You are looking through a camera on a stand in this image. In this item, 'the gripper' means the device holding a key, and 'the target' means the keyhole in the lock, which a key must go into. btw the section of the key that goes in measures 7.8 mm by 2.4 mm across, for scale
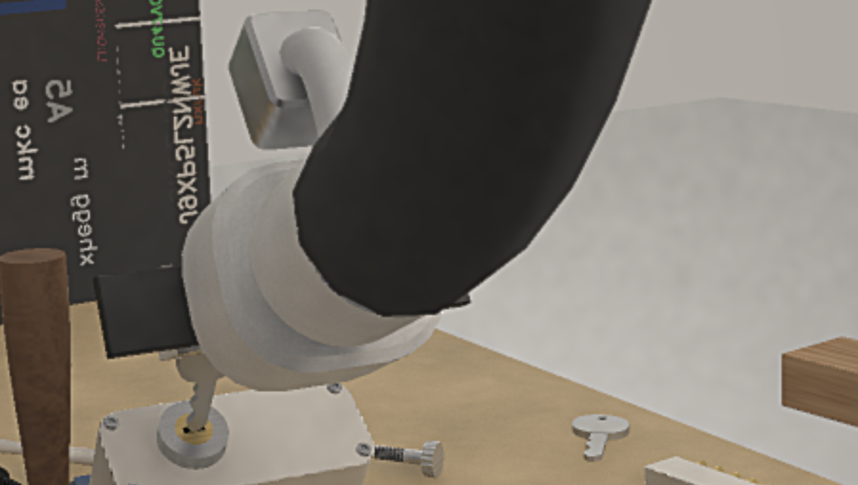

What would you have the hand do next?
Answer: It's lined up and straight, so slide it straight in.
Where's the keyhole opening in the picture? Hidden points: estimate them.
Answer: (194, 428)
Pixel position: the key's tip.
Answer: (194, 428)
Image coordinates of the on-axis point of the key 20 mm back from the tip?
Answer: (202, 392)
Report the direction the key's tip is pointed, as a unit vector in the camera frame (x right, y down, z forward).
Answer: [-0.12, 0.74, 0.66]
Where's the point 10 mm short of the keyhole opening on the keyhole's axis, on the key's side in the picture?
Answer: (198, 411)
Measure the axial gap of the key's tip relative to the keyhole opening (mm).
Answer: 0 mm
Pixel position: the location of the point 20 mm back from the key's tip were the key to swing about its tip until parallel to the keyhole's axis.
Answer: (202, 392)
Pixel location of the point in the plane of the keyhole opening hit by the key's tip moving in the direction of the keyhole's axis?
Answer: (194, 428)
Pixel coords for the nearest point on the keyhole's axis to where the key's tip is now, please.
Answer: (194, 428)
